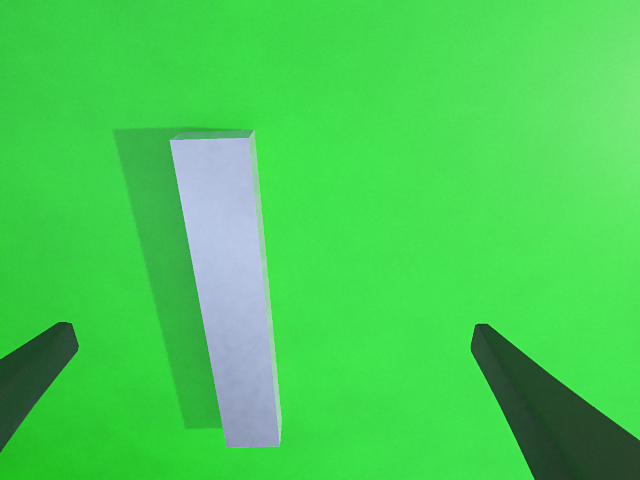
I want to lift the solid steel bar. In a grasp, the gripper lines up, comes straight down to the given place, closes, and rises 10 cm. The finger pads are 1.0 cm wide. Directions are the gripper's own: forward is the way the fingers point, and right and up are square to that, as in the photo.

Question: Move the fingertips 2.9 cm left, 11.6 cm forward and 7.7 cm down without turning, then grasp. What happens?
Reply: It's held firmly, and lifts cleanly.

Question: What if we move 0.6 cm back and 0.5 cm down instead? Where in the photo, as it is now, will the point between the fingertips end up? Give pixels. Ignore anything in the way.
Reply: (274, 364)

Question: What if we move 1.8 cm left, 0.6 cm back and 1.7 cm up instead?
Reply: (196, 295)
